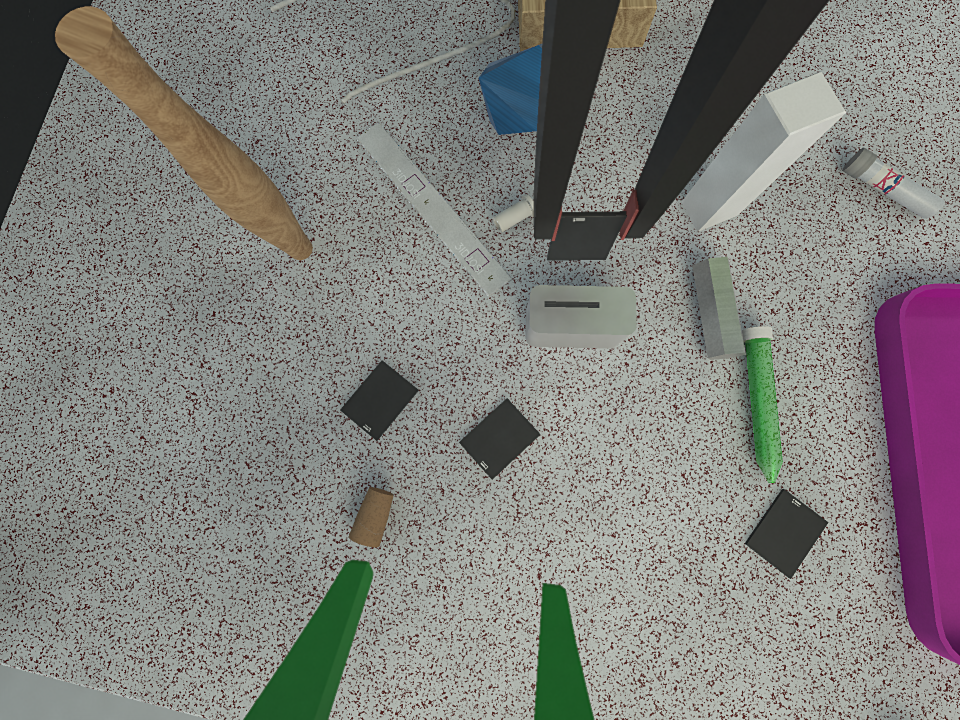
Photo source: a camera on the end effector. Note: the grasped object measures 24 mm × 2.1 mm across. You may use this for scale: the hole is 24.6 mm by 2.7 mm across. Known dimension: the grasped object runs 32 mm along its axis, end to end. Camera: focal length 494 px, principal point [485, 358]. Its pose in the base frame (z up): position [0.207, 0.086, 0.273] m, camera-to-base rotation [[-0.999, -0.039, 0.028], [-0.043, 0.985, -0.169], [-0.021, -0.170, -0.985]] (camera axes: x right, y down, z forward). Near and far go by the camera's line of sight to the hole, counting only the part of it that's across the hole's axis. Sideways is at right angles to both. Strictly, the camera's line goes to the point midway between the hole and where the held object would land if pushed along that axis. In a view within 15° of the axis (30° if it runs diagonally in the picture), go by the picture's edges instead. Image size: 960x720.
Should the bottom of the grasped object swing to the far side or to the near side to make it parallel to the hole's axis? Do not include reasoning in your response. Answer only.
Far side
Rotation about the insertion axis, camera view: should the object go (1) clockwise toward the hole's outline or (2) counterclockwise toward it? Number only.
1
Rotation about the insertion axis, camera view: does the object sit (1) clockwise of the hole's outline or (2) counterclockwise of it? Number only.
2
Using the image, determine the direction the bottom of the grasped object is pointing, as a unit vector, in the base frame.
[0.02, 0.12, -0.99]
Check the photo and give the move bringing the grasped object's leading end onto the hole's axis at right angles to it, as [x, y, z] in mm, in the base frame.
[-1.5, 13.8, 0.0]
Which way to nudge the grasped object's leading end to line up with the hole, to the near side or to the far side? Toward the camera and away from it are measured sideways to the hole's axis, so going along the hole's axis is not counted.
Near side
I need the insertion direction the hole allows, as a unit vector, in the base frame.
[0.00, 0.00, -1.00]
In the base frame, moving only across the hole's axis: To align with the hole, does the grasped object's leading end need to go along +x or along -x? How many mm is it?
1.5 mm -x
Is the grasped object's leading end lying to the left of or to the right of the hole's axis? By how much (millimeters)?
6.9 mm left
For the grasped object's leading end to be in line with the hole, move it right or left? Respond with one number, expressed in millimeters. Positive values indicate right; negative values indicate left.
+6.9
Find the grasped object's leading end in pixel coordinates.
[576, 258]
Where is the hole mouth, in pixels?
[571, 304]
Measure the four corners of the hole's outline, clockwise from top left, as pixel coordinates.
[544, 300], [599, 302], [599, 308], [544, 306]
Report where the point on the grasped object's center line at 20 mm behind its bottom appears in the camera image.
[585, 232]
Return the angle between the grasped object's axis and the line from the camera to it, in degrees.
30
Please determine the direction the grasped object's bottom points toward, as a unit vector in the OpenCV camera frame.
[0.00, 0.29, 0.96]
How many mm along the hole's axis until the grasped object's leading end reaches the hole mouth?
20.1 mm
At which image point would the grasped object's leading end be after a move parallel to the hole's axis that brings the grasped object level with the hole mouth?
[569, 274]
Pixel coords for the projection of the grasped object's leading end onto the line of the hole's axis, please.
[579, 290]
